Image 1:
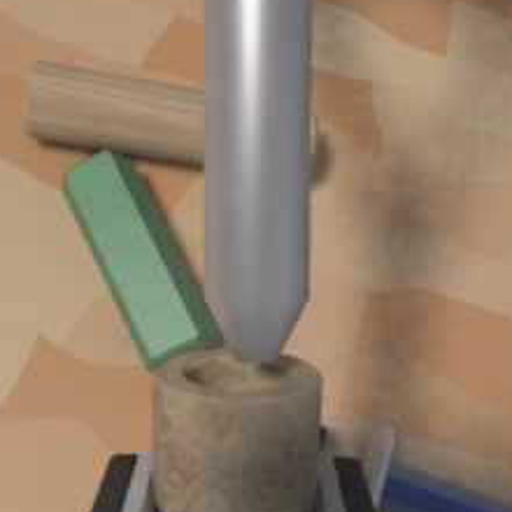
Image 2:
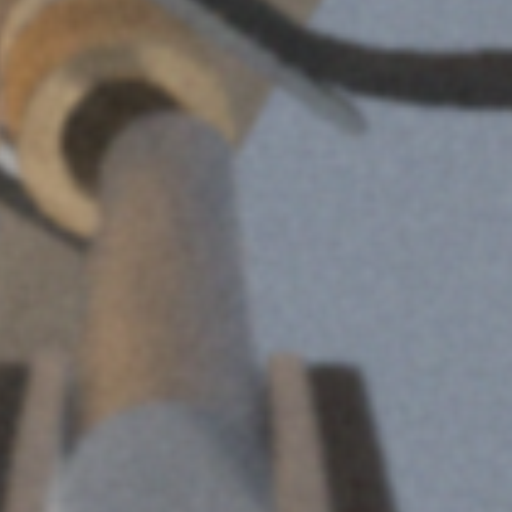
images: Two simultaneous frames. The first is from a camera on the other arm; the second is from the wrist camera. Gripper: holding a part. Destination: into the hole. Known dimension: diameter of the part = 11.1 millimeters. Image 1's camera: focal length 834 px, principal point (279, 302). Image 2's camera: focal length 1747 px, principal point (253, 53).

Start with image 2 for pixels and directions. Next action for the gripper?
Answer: Tilt the part's tail end 7° right and 8° to the far side, pivoting on its leading end. Move the part 3.2 mm left and 1.4 mm to the near side. Then guide it straight in.
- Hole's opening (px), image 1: (238, 371)
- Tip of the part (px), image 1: (256, 360)
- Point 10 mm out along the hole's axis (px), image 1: (240, 282)
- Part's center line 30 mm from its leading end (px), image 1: (257, 73)
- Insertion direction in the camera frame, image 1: [-0.03, 0.97, 0.23]
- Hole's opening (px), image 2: (126, 141)
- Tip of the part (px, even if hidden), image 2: (171, 152)
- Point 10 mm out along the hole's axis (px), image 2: (142, 189)
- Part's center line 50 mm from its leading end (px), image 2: (168, 422)
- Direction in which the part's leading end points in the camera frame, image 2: [-0.04, -0.25, 0.97]
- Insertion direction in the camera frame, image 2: [-0.20, -0.34, 0.92]
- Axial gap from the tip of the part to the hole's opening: 2.2 mm
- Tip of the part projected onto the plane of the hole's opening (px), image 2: (167, 142)
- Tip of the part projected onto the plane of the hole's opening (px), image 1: (256, 380)

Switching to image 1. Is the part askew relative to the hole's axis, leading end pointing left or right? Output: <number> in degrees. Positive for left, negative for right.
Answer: -1
